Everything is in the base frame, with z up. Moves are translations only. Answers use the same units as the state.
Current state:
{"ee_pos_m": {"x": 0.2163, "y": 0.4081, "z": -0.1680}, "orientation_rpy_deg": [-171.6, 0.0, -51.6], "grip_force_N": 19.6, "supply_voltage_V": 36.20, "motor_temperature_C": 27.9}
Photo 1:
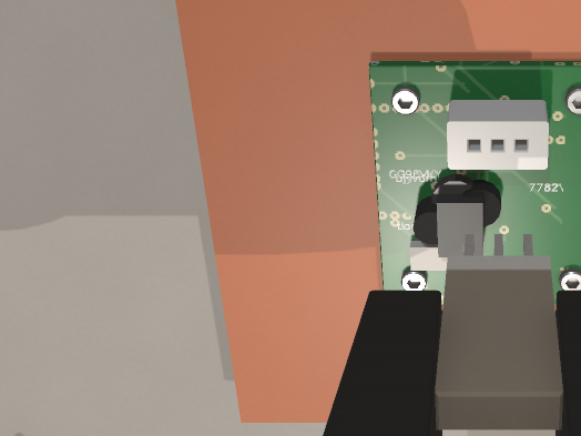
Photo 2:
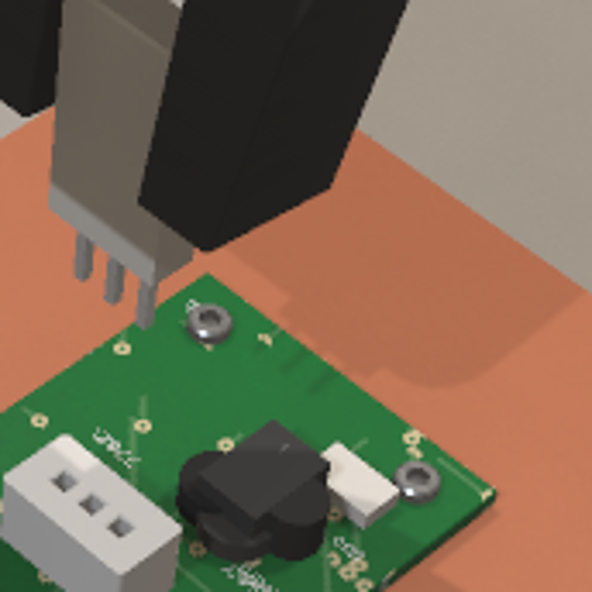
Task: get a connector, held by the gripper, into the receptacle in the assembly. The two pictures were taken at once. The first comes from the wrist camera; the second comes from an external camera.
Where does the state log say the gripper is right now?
{"x": 0.2163, "y": 0.4081, "z": -0.1680}

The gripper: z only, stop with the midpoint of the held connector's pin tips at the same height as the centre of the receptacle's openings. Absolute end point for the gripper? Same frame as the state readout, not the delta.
{"x": 0.2163, "y": 0.4081, "z": -0.1927}

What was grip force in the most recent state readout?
19.6 N
